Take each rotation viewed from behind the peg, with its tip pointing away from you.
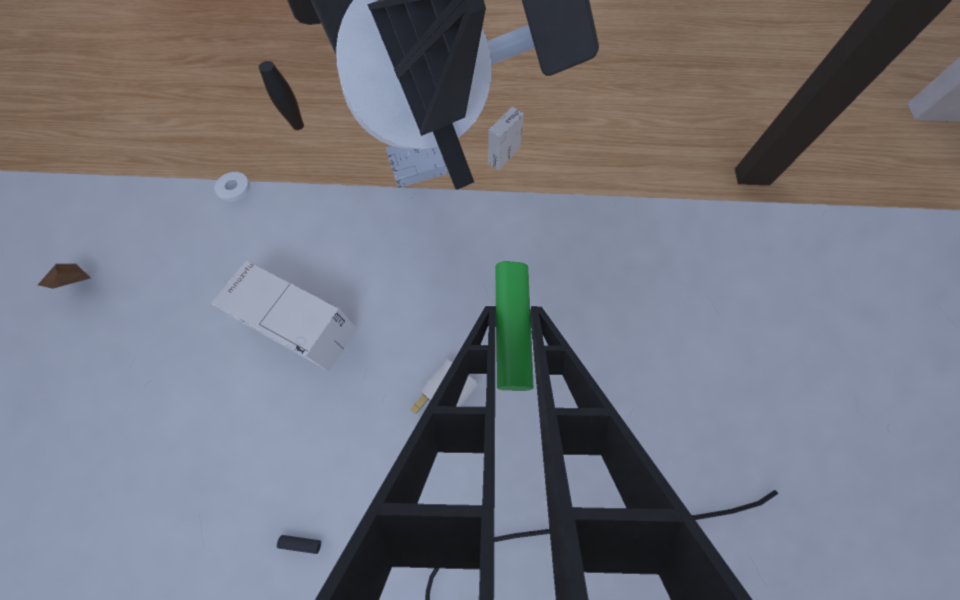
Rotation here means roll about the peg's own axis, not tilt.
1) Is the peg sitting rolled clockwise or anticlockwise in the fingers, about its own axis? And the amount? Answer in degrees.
Clockwise, 12.8°
